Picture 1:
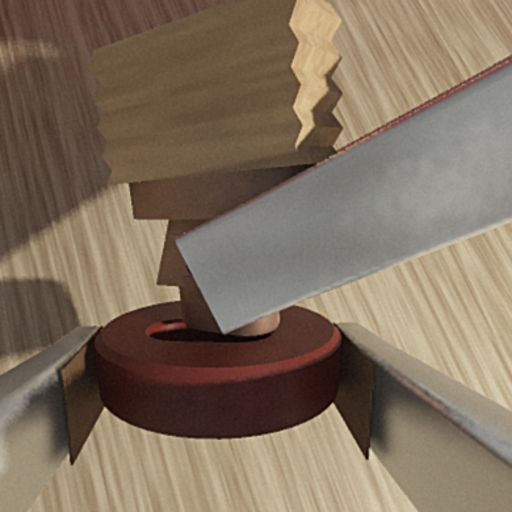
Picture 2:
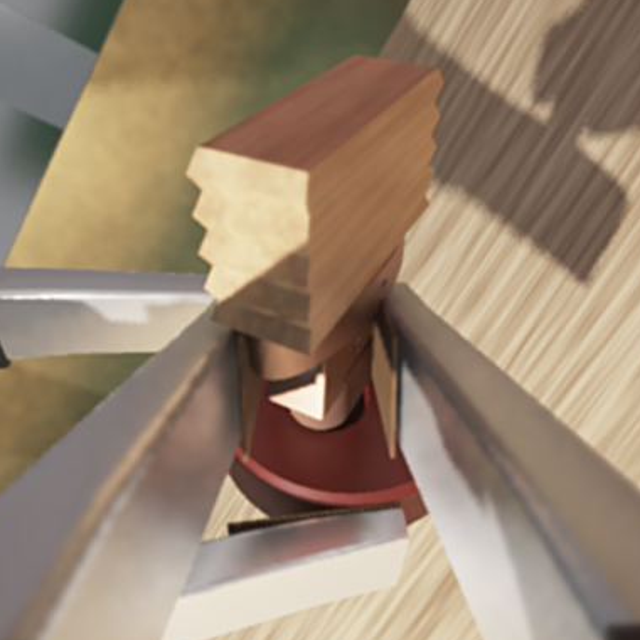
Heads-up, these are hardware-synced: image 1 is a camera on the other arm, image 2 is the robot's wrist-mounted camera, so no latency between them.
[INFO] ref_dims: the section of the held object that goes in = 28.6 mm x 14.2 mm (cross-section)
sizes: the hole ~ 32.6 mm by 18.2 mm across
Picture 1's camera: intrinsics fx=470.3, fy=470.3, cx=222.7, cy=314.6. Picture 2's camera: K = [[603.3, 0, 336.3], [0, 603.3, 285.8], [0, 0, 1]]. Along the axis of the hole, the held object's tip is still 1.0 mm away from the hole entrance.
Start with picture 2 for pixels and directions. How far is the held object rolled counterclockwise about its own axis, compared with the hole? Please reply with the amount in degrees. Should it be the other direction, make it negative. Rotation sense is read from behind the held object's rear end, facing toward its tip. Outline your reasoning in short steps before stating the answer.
Across its tip, its midline runs from (310, 378) to (359, 397)
Matched to the hole, that would run from (306, 388) to (362, 387)
So it's rolled about 29° clockwise
=> -29
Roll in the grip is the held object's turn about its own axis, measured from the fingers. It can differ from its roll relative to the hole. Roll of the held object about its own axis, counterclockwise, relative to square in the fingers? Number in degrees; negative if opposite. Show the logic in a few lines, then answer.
Across its tip, its midline runs from (310, 378) to (359, 397)
Square in the fingers, that would run from (306, 388) to (362, 387)
So it's rolled about 29° clockwise
=> -29
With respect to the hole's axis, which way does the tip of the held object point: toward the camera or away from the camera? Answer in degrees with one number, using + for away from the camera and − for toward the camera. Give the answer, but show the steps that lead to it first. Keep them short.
Tip at (334, 387)
50 mm back along its center line: (335, 207)
If it were straight, that would be at (339, 217)
The difference has a component of 10.9 px away from the camera
At about 2.93 px/mm, that's 10.9 / 2.93 = 3.7 mm
Its rear end leans asin(3.7 / 50) = 4° that way, so its tip points toward the camera
=> -4
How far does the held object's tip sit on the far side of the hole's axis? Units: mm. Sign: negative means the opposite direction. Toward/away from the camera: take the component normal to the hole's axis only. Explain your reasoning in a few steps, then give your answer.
Picture 2: tip at (334, 387), hole at (327, 374)
Picture 1: tip at (229, 324), hole at (209, 329)
Let g be the gap along the axis, d the offset away from picture 2's camera, and s the offset to the right in picture 2
s ≈ 1.9 mm
In picture 2 it looks -3.3 mm out along the axis: 0.65 g + 0.76 d - 0.01 s = -3.3
In picture 1 it looks 1.2 mm out along the axis: 0.95 g + 0.06 d + 0.3 s = 1.2
Solving: g = 1.0 mm, d = -5.2 mm
=> -5.2
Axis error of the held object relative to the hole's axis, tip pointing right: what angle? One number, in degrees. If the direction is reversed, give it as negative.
1
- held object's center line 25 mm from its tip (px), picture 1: (221, 231)
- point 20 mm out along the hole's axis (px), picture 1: (207, 255)
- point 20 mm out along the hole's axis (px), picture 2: (328, 316)
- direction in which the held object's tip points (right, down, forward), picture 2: [-0.01, 0.80, 0.60]
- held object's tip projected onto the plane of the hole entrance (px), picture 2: (334, 390)
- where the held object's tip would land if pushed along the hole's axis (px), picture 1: (229, 328)
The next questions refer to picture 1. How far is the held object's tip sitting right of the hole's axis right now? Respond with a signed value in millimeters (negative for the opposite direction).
5.5
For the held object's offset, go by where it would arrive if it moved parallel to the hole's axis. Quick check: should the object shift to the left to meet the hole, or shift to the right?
It should shift to the left.
